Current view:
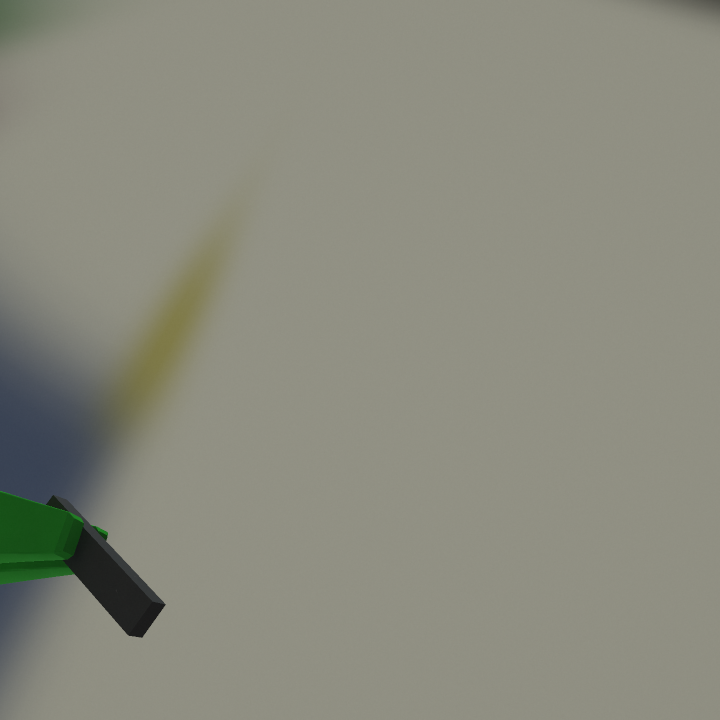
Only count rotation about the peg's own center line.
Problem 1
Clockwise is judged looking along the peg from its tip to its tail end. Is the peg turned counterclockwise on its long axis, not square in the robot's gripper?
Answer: yes

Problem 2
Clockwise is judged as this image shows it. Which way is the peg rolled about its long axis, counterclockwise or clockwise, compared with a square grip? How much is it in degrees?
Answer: 7° counterclockwise

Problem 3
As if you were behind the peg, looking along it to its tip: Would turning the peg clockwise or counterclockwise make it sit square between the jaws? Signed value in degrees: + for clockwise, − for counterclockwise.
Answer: -7

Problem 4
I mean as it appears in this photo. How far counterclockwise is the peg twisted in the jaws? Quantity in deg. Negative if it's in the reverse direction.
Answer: 7

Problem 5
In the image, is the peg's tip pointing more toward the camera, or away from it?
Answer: toward
